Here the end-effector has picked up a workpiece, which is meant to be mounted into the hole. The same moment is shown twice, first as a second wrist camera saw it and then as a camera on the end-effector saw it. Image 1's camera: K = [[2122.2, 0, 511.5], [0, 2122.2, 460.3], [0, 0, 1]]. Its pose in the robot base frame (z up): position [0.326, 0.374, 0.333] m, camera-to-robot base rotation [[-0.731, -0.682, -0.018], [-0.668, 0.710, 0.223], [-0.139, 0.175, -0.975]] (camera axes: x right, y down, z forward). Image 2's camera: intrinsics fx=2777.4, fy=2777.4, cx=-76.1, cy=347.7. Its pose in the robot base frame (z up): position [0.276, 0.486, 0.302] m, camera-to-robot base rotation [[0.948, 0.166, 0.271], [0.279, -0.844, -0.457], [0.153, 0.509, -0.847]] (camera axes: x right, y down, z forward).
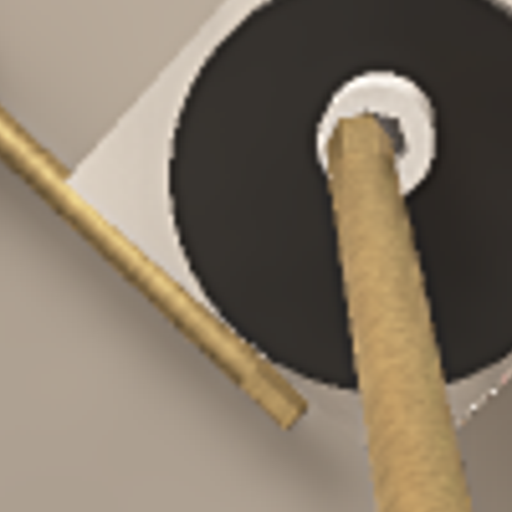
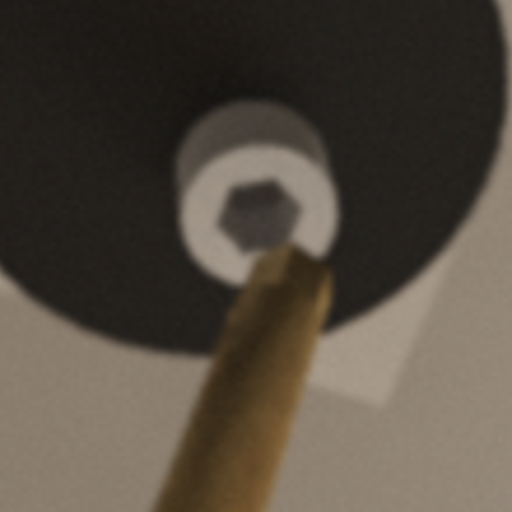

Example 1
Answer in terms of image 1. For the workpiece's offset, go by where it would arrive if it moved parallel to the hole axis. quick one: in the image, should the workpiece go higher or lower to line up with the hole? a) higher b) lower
b

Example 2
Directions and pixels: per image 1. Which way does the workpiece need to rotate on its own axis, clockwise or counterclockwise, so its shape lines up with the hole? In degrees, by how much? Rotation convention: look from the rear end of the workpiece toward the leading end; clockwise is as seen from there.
17° clockwise

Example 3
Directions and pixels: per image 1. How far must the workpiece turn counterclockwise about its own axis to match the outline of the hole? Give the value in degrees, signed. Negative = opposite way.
-17

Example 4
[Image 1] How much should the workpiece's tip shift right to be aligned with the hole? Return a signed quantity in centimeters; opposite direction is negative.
0.11

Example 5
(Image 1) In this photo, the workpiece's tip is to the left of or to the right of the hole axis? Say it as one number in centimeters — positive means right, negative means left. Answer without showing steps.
-0.11

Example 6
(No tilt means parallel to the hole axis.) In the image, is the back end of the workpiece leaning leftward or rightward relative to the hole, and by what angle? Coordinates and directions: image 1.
Rightward, 7°

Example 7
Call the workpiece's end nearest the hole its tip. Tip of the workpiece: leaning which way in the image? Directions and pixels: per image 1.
Left

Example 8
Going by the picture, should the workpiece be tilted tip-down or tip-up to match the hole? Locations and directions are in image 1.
tip-down

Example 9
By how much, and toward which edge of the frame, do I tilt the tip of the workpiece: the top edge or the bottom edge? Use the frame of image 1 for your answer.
12° toward the bottom edge
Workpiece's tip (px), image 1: (357, 142)
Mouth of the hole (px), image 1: (375, 143)
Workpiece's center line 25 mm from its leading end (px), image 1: (377, 248)
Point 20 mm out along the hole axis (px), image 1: (362, 179)
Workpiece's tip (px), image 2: (291, 280)
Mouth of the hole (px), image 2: (259, 216)
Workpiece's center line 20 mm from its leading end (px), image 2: (257, 377)
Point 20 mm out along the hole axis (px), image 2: (281, 341)
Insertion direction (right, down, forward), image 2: [0.03, -0.46, 0.89]
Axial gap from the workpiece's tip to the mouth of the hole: 0.88 cm
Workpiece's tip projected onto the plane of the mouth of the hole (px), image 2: (281, 228)
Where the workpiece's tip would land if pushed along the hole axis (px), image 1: (364, 127)

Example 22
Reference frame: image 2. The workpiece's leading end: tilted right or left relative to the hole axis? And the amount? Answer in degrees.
10° right

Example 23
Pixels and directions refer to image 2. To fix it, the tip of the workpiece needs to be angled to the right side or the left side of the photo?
It needs to be angled to the left side.
